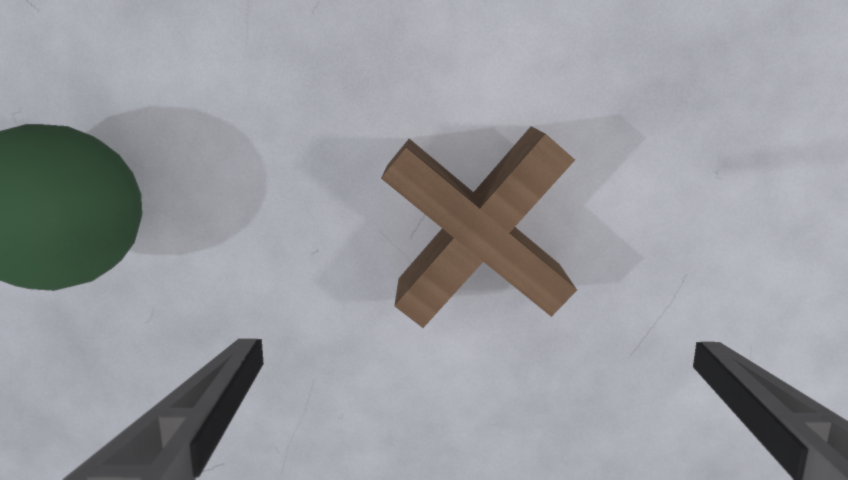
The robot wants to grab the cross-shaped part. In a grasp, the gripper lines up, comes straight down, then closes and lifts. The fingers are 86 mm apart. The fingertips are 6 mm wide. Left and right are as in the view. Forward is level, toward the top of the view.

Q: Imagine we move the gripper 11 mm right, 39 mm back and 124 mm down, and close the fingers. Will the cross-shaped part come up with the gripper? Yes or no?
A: No
